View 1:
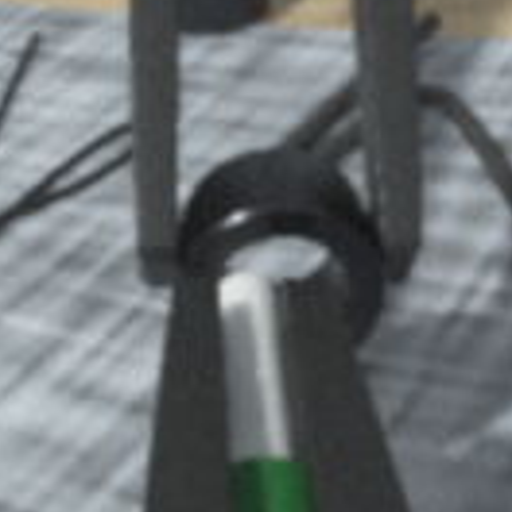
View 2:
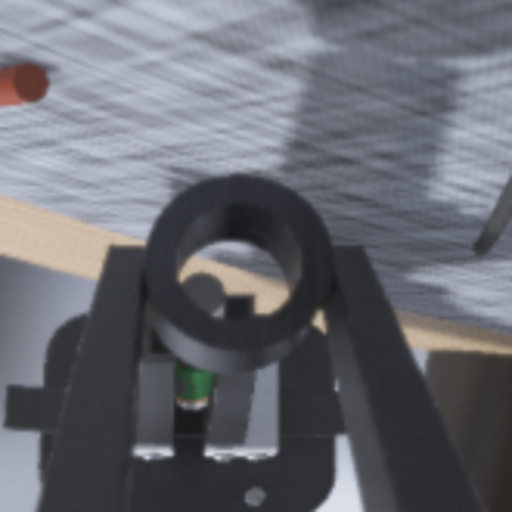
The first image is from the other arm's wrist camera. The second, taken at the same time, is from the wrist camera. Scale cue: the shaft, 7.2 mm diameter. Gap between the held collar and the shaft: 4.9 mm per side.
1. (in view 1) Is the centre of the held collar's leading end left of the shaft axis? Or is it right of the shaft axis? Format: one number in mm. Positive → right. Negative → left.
4
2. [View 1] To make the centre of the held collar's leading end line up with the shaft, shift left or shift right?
left
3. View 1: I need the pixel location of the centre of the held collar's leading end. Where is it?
(282, 297)
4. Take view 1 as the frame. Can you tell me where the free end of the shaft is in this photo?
(245, 297)
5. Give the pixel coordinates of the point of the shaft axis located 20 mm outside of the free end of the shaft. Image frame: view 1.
(239, 231)
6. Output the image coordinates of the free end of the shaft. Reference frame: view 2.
(201, 294)
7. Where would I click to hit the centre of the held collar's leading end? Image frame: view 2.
(232, 293)
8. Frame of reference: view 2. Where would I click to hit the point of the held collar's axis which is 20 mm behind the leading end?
(239, 261)
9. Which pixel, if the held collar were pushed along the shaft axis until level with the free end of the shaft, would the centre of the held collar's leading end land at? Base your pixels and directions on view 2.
(232, 293)
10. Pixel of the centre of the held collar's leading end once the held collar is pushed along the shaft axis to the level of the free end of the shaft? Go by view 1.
(282, 298)
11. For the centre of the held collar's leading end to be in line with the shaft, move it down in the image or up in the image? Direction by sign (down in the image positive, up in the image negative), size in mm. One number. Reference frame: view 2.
0
